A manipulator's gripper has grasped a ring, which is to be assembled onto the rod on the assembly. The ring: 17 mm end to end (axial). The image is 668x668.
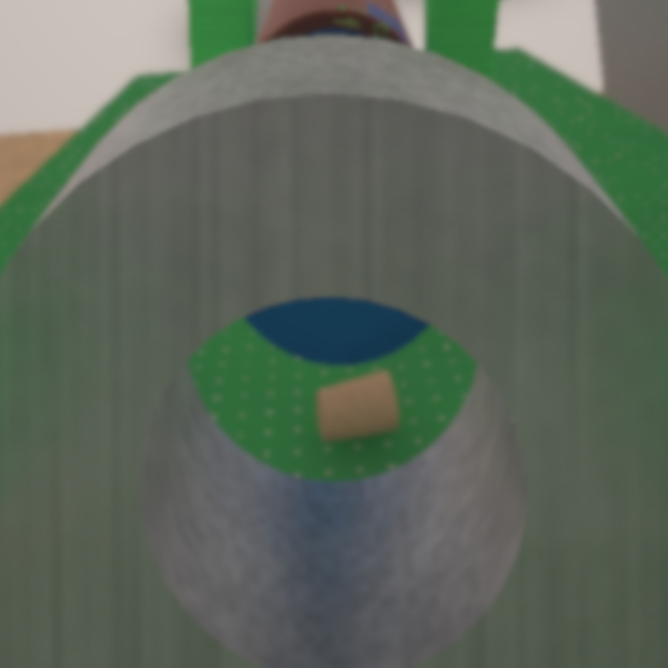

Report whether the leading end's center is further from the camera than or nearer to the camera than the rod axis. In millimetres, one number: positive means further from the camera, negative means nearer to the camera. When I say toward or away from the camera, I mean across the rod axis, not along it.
7.7
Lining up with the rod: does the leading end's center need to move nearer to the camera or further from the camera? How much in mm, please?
Nearer, 7.7 mm
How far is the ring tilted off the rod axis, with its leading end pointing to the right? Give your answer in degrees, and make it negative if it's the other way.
0
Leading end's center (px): (331,335)
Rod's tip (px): (338,247)
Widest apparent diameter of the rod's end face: 239 px
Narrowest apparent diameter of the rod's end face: 233 px
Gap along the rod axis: 2.2 mm
